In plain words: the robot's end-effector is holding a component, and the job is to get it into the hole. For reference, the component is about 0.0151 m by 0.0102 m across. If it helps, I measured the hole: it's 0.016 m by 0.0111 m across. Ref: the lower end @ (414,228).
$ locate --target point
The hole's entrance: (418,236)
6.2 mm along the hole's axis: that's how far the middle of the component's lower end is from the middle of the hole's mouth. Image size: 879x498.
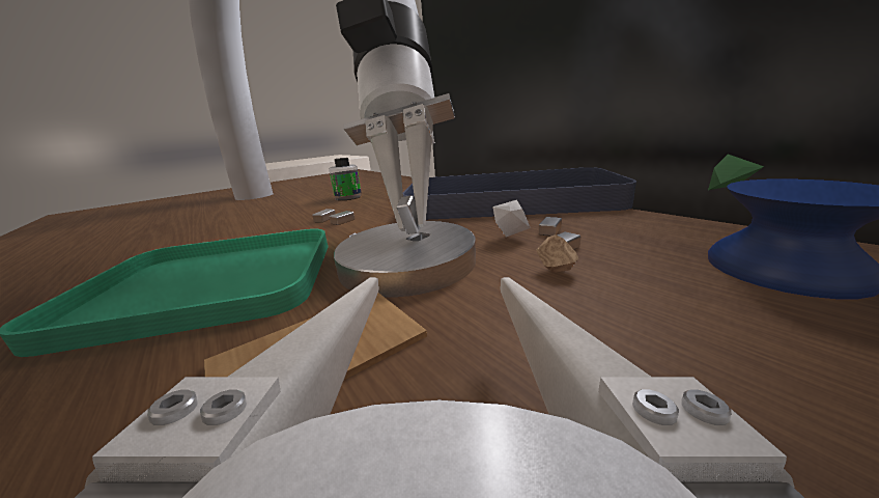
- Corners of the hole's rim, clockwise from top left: (406,238), (420,232), (430,234), (416,241)
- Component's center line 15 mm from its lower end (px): (408,212)
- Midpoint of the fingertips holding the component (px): (412,227)
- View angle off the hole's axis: 71°
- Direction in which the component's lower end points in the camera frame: [0.26, 0.78, 0.57]
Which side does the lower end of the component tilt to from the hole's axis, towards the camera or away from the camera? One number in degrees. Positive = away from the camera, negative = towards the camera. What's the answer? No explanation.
13
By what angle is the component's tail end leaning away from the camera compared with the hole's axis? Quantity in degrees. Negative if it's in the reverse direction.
-13
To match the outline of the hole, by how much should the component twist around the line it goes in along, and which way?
Clockwise, 27°.
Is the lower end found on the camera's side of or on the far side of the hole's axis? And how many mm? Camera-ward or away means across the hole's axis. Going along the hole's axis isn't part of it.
Hard to tell from this view: somewhere between 4 mm to the camera's side and 8 mm to the far side. I'd look again from closer, or from another side.
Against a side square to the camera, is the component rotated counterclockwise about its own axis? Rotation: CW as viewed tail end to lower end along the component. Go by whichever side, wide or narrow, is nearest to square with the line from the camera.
No
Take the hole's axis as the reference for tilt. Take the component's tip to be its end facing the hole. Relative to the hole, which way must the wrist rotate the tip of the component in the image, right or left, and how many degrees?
Left, 12 degrees
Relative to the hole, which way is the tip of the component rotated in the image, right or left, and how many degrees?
Right, 12 degrees
